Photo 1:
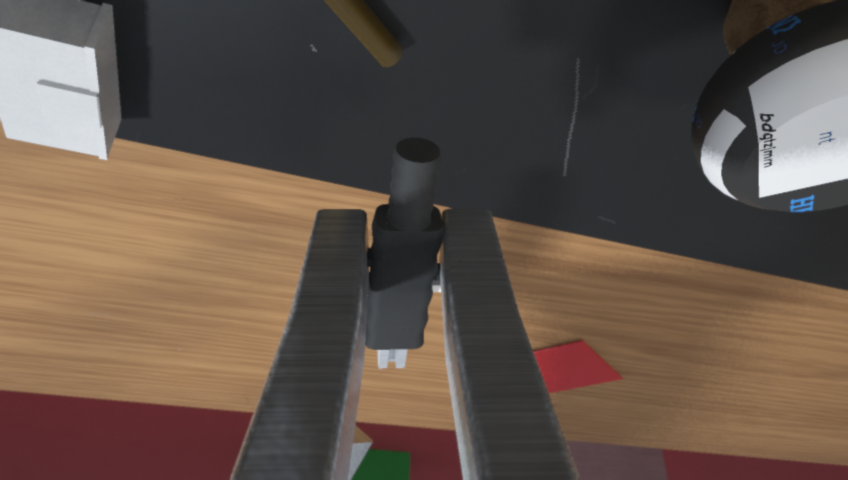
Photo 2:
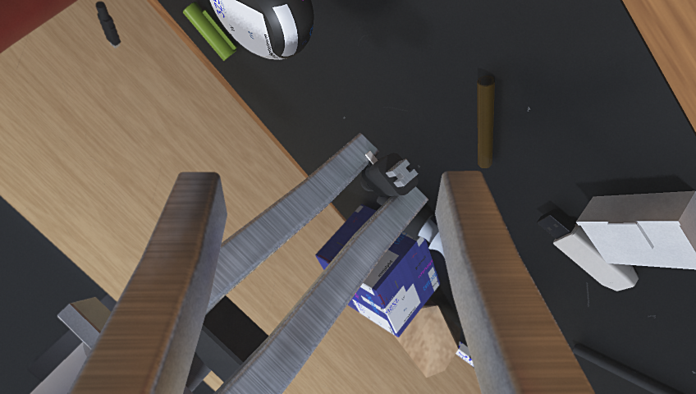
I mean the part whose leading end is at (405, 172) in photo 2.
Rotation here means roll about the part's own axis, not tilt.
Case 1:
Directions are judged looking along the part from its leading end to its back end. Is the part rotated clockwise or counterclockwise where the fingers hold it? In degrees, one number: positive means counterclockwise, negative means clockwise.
-5
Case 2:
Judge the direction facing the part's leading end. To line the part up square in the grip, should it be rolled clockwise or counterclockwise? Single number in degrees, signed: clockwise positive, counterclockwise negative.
-5
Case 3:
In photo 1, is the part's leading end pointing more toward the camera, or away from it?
Away
